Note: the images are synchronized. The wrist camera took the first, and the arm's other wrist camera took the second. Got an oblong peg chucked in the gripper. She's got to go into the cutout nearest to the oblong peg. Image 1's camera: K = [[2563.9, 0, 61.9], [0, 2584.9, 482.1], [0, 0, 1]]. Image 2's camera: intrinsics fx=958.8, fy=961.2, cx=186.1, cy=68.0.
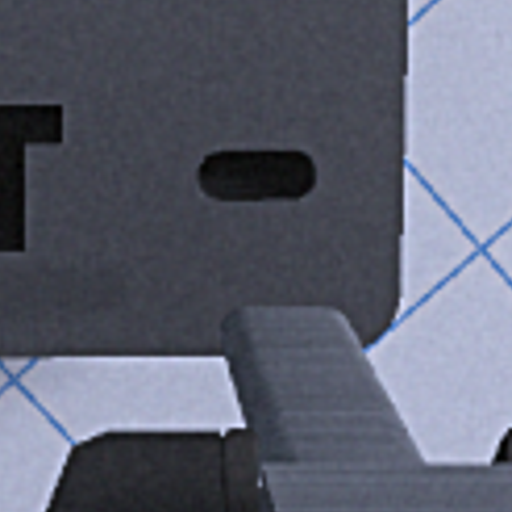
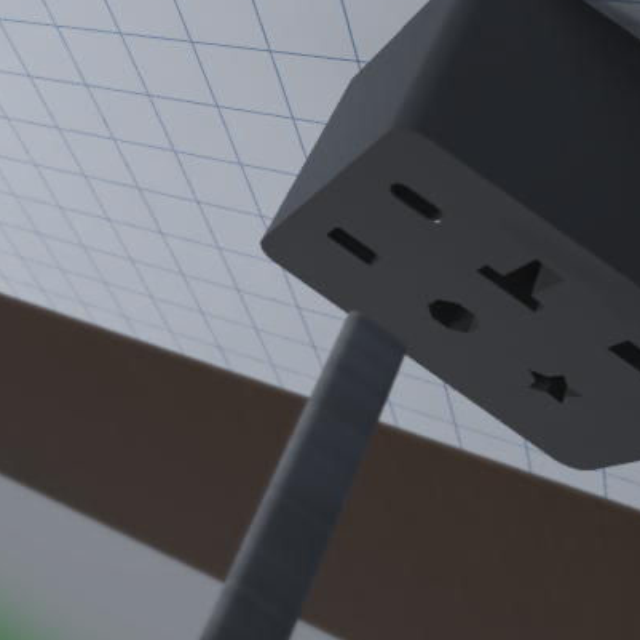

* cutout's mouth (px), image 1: x=256, y=176
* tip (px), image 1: x=284, y=332
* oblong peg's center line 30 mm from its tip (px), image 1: x=333, y=448
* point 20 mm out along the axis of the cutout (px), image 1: x=282, y=222
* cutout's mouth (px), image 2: x=416, y=202
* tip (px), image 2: x=377, y=331
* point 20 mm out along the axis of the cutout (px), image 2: x=363, y=319
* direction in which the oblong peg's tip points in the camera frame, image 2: [0.47, -0.68, 0.57]
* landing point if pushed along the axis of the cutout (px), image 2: x=441, y=186
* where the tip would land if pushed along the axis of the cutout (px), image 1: x=253, y=264
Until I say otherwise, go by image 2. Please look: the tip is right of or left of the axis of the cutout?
right
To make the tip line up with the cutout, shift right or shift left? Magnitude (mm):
left, 2 mm
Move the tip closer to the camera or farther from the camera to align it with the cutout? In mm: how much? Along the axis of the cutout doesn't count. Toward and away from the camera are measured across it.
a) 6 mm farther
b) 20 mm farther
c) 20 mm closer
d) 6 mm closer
a
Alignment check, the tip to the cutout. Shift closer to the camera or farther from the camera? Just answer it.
farther
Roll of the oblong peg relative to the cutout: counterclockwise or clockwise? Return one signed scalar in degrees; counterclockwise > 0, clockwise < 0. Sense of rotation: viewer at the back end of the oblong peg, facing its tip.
0
